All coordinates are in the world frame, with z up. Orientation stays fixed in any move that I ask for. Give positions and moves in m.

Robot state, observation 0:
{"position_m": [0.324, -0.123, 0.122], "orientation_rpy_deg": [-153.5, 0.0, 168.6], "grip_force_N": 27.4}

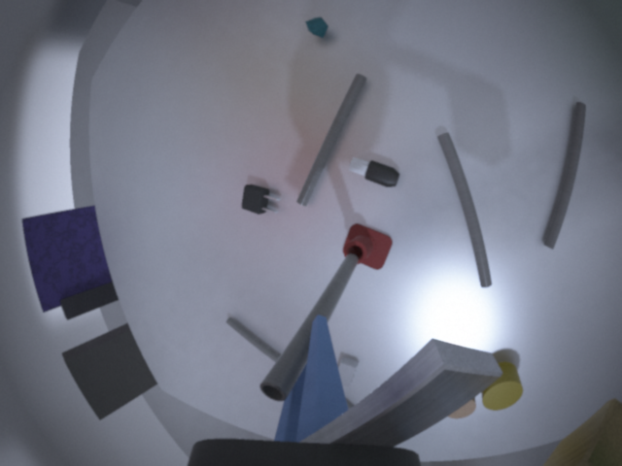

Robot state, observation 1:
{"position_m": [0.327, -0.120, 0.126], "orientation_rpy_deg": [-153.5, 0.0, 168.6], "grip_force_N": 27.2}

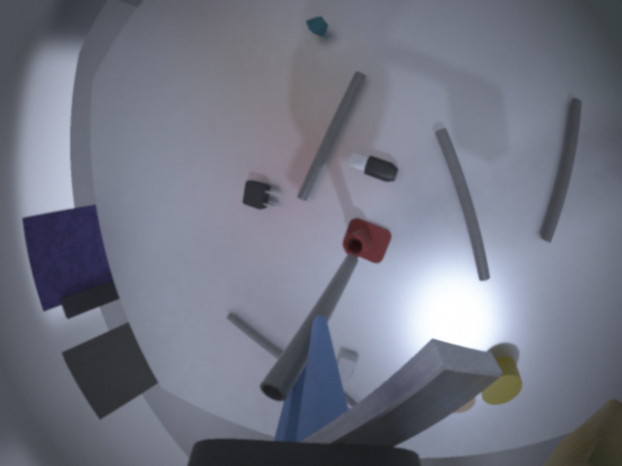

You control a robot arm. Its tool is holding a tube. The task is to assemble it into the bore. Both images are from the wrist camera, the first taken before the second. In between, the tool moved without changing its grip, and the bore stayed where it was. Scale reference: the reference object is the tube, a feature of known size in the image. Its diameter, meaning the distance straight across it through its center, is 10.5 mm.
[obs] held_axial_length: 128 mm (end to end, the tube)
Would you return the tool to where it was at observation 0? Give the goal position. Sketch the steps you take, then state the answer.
Now at [0.327, -0.120, 0.126]
Move by [-0.003, -0.003, -0.004]
x: 0.327 - 0.003 = 0.324
y: -0.120 - 0.003 = -0.123
z: 0.126 - 0.004 = 0.122
=> [0.324, -0.123, 0.122]

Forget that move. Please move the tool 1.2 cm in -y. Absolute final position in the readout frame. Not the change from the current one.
[0.327, -0.132, 0.126]
